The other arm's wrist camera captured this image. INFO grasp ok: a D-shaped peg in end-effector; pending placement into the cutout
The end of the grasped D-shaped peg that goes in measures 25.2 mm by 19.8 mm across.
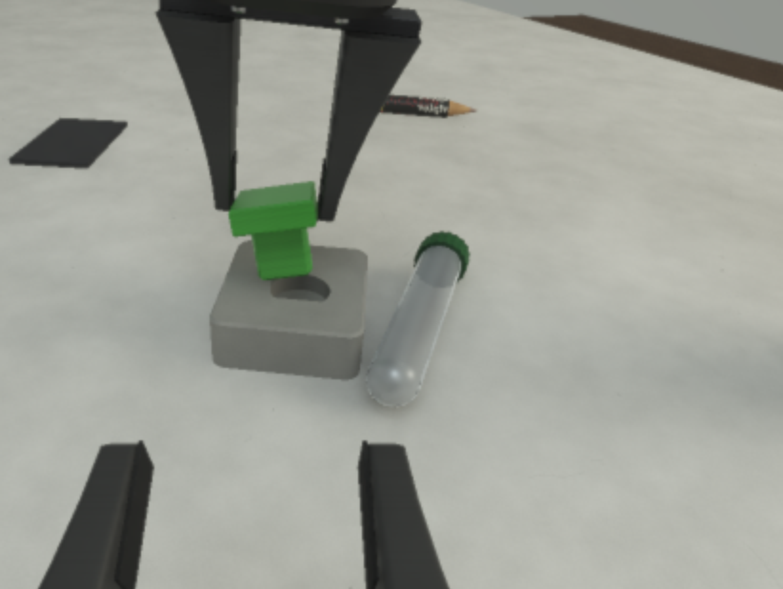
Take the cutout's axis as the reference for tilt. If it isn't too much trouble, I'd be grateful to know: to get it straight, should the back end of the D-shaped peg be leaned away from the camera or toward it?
Toward
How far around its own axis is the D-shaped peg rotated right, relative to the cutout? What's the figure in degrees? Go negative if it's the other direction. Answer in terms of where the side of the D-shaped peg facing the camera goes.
5
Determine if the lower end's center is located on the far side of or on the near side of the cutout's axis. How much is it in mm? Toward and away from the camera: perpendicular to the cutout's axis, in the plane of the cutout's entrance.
far side, 4 mm
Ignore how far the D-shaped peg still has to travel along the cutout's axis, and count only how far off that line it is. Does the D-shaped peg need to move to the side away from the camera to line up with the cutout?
No
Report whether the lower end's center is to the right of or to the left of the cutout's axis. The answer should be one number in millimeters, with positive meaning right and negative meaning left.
-7
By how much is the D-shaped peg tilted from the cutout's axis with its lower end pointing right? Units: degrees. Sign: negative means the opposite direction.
10
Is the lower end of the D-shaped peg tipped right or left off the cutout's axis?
right
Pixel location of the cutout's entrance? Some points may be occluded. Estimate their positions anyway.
[300, 289]
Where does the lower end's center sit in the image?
[286, 273]
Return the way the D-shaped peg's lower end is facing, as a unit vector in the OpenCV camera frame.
[0.14, 0.89, 0.43]
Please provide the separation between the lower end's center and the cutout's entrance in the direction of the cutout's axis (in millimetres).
6 mm
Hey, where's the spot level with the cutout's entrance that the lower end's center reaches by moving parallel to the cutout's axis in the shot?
[285, 284]
